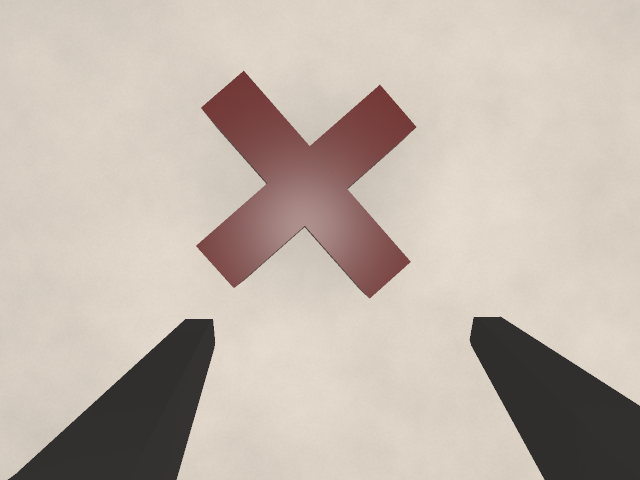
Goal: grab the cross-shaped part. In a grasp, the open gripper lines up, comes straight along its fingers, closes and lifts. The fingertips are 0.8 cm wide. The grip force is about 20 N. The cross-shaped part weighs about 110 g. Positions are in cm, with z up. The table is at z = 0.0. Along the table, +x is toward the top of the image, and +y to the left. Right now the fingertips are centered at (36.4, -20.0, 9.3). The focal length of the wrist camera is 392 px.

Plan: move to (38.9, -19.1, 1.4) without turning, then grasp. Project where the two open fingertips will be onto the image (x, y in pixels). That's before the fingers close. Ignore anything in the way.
(233, 229) and (373, 230)

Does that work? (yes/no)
no
